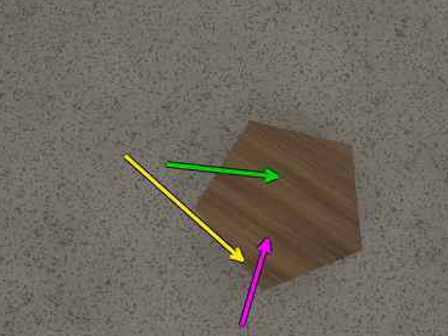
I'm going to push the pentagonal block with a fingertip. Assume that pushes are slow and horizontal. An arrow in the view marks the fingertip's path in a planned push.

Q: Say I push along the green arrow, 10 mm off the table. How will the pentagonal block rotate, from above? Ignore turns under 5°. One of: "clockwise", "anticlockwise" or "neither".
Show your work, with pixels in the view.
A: The push goes from (167, 164) to (276, 176).
In the view, it goes mostly right.
The center of mass is at (279, 206).
The push's line passes above the center of mass.
Pushing right, above the center of mass, turns it clockwise.
Answer: clockwise
